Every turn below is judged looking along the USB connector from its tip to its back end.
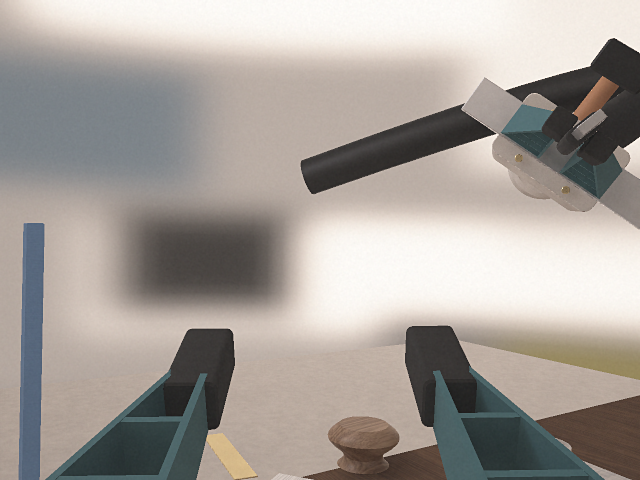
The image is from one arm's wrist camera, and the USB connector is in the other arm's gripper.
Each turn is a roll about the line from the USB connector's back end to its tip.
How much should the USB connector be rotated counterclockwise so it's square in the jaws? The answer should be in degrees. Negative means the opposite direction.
14
